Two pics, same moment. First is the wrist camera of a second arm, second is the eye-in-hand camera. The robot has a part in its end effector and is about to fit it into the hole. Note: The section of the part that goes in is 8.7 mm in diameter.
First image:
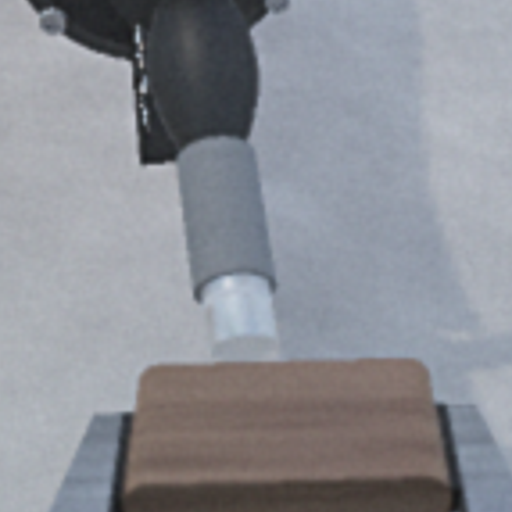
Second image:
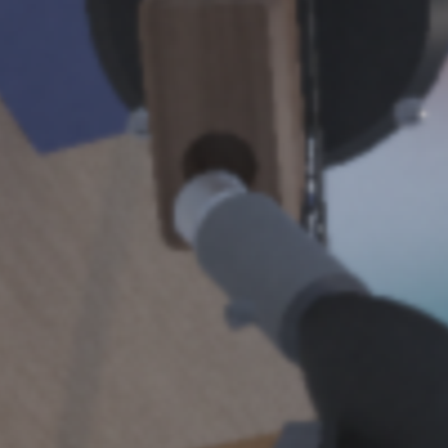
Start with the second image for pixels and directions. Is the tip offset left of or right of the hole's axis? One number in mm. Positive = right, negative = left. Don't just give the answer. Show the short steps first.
Tip at [208, 206], hole at [219, 166]
Gap along the axis ≈ 13.0 mm
Pushed straight in, it lands at [219, 166]
Its miss has a component of 0.2 px left
Scale that way ≈ 8.35 px/mm
Offset = 0.2 / 8.35 = 0.0 mm
Answer: 0.0

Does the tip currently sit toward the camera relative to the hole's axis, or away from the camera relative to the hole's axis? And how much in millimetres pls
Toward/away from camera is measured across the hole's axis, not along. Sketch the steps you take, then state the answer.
The second image: tip at [208, 206], hole at [219, 166]
The first image: tip at [243, 348], hole at [241, 414]
Let g be the gap along the axis, d the offset away from the second image's camera, and s the offset to the right in the second image
s ≈ 0.0 mm
In the second image it looks 4.6 mm out along the axis: 0.36 g + 0.93 d = 4.6
In the first image it looks 8.2 mm out along the axis: 0.63 g - 0.3 d + 0.72 s = 8.2
Solving: g = 13.0 mm, d = -0.1 mm
Answer: Toward, 0.1 mm
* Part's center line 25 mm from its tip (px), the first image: [218, 178]
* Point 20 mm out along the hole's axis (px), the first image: [243, 316]
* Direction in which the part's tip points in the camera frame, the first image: [0.15, 0.89, -0.43]
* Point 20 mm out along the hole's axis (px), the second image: [201, 231]
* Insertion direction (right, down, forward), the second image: [-0.07, -0.40, 0.91]
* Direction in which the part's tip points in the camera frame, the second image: [-0.56, -0.44, 0.70]
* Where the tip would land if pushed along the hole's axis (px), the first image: [242, 414]
